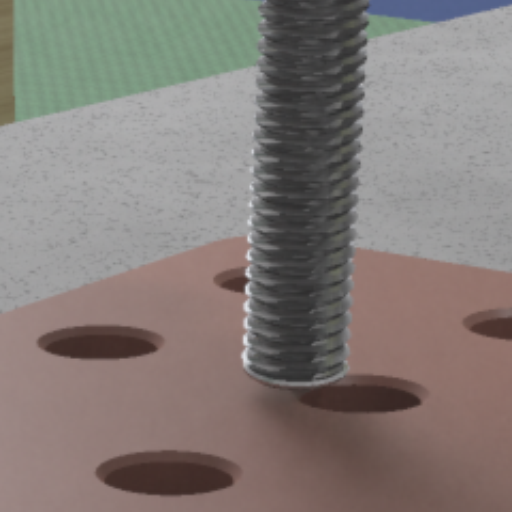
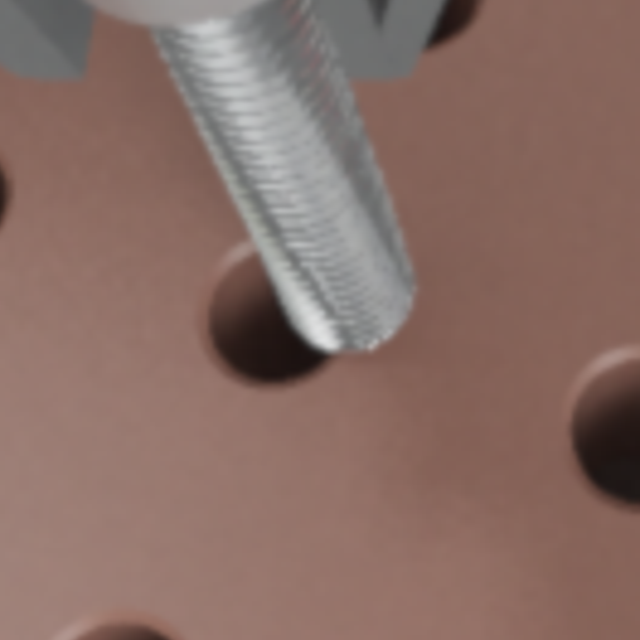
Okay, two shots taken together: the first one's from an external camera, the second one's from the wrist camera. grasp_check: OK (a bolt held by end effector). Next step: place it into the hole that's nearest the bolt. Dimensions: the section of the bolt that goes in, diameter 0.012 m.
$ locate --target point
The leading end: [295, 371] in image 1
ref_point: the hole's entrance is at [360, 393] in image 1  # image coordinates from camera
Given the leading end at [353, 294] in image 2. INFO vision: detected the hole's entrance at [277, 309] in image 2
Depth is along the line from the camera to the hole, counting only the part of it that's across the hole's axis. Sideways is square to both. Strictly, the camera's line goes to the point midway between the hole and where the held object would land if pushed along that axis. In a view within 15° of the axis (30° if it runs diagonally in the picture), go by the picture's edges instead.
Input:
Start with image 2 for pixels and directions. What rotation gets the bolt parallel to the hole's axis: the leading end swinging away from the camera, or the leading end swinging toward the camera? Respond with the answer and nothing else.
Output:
away
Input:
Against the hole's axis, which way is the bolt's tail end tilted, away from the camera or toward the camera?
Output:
away
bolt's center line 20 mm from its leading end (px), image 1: [303, 202]
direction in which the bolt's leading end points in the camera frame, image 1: [0.04, 0.89, 0.45]
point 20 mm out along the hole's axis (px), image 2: [238, 237]
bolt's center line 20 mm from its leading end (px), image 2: [312, 194]
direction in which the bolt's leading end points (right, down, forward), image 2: [0.05, 0.57, 0.82]
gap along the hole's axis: 2.1 mm
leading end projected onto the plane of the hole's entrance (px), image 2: [355, 301]
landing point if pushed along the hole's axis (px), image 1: [294, 389]
